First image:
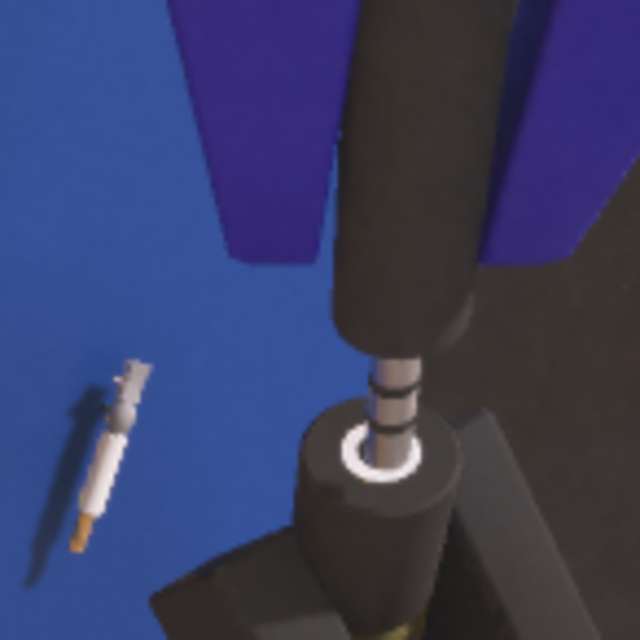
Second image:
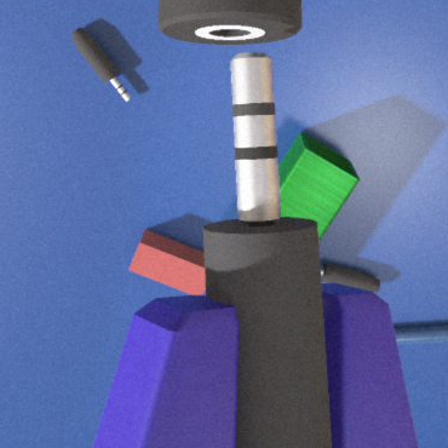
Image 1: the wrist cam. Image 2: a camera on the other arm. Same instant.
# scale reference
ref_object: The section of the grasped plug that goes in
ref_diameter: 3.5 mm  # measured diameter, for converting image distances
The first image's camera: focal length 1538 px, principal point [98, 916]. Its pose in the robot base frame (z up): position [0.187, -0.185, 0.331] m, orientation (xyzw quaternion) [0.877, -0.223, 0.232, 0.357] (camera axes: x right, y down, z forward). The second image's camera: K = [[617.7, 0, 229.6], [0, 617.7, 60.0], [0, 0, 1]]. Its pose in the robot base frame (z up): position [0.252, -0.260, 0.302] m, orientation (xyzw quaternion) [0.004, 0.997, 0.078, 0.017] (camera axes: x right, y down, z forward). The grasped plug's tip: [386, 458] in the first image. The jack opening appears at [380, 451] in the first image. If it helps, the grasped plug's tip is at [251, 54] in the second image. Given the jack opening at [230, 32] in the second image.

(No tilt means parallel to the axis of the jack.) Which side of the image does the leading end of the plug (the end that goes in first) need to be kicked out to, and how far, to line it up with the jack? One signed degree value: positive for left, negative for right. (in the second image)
-3°

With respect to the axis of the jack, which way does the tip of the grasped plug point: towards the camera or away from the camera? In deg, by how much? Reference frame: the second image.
Towards, 2°

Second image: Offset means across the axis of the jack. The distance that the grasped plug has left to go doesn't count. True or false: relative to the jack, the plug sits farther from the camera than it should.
False

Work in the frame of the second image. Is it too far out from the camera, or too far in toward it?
Too far in toward the camera, 2.3 mm.

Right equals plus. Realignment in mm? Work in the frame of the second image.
-1.8 mm
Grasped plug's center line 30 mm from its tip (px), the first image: [420, 91]
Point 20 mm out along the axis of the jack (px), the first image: [417, 233]
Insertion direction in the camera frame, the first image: [0.04, 0.45, 0.89]
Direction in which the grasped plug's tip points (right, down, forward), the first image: [0.10, 0.45, 0.89]
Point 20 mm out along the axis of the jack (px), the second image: [230, 268]
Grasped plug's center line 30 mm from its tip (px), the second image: [271, 434]
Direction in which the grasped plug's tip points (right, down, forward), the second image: [-0.05, -0.99, 0.12]
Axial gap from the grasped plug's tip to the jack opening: 2.3 mm
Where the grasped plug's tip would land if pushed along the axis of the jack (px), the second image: [250, 27]
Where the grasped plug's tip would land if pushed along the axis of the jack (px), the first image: [382, 480]
